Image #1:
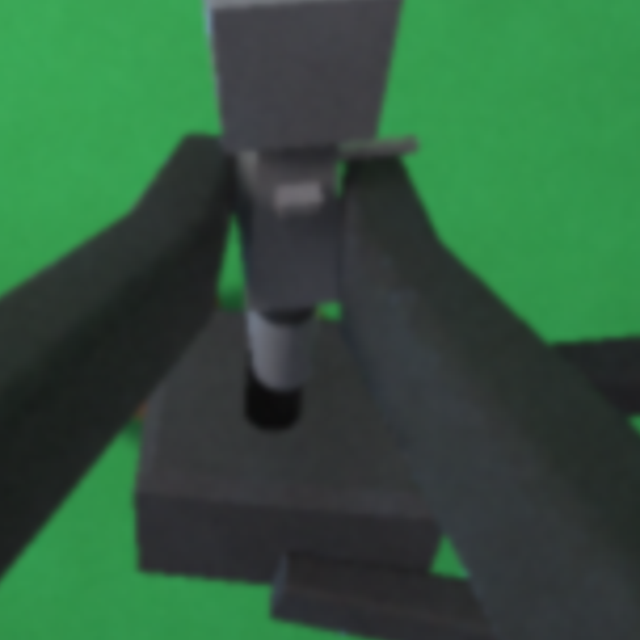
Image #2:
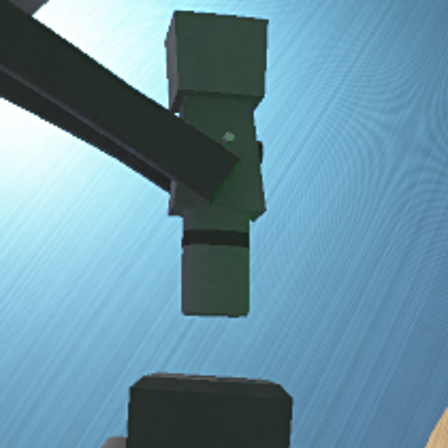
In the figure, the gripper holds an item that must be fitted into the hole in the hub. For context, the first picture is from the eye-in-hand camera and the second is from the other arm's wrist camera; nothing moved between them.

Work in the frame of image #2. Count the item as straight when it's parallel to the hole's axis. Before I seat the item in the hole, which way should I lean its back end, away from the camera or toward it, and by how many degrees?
Toward the camera, by 2 degrees.
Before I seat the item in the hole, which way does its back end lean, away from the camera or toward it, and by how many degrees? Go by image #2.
Away from the camera, by 2 degrees.
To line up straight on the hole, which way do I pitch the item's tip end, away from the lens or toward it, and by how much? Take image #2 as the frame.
Away from the lens, 2°
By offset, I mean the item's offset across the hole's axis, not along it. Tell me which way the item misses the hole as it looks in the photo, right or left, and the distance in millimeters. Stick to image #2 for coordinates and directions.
Left, 1.9 millimeters
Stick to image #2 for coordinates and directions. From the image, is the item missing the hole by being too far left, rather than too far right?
Yes
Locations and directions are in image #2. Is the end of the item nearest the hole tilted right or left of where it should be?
right
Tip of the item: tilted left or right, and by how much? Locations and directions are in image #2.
Right by 3°
